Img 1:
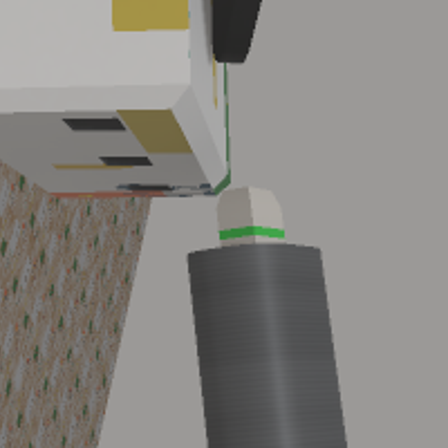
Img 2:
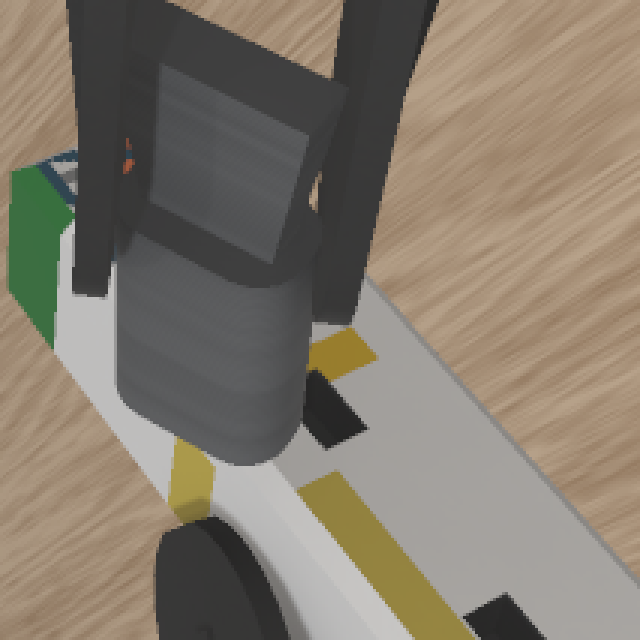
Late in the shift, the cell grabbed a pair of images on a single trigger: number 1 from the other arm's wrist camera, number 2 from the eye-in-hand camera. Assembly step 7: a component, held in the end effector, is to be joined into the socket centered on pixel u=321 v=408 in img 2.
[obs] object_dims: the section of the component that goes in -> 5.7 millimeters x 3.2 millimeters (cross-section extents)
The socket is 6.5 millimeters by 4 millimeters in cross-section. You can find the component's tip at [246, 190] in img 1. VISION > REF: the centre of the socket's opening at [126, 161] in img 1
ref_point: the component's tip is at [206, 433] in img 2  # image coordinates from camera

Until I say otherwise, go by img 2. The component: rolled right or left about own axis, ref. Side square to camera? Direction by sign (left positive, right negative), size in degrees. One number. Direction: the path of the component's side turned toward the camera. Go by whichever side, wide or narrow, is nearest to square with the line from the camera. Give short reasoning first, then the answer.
Across its leading end, its midline runs from [181, 419] to [232, 447]
Square to the camera, that would run from [176, 431] to [236, 435]
So it's rolled about 30° left
So: 30

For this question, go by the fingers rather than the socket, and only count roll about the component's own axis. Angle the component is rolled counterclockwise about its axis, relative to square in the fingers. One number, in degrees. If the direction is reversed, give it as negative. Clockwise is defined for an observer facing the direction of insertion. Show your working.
Across its leading end, its midline runs from [181, 419] to [232, 447]
Square in the fingers, that would run from [176, 430] to [236, 436]
So it's rolled about 28° clockwise
So: -28

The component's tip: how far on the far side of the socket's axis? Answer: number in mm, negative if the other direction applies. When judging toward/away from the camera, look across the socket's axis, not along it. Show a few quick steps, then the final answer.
Img 2: leading end at [206, 433], socket at [321, 408]
Img 1: leading end at [246, 190], socket at [126, 161]
Let g be the gap along the axis, d the offset away from img 2's camera, and s the offset to the right in img 2
s ≈ -7.9 mm
In img 2 it looks -3.4 mm out along the axis: 0.62 g + 0.78 d + 0.03 s = -3.4
In img 1 it looks 2.5 mm out along the axis: 0.99 g + 0.09 d - 0.07 s = 2.5
Solving: g = 2.5 mm, d = -6.1 mm
So: -6.1

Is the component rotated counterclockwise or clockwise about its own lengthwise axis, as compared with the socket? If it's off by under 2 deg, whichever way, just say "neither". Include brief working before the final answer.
Across its leading end, its midline runs from [181, 419] to [232, 447]
Matched to the socket, that would run from [190, 411] to [223, 455]
So it's rolled about 24° counterclockwise
So: counterclockwise

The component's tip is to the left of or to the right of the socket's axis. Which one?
left

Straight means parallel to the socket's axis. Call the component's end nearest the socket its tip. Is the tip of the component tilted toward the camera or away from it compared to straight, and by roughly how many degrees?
Away from the camera, 5°

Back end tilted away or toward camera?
toward

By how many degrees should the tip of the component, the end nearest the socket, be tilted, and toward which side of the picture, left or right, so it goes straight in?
2° to the left

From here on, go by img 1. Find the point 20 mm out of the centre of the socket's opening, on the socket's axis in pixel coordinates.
[130, 411]

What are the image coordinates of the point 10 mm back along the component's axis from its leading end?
[262, 314]

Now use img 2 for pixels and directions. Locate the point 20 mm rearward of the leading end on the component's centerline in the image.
[215, 264]

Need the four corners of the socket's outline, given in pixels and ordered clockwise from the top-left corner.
[274, 387], [317, 367], [368, 428], [325, 450]

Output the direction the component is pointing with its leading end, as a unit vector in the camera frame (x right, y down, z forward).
[-0.01, 0.68, 0.74]

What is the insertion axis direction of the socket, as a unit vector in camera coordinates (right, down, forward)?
[-0.06, 0.73, 0.68]

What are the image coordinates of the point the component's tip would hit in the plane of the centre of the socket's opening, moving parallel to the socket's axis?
[203, 454]

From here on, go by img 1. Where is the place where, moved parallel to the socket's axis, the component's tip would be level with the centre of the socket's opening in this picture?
[245, 160]
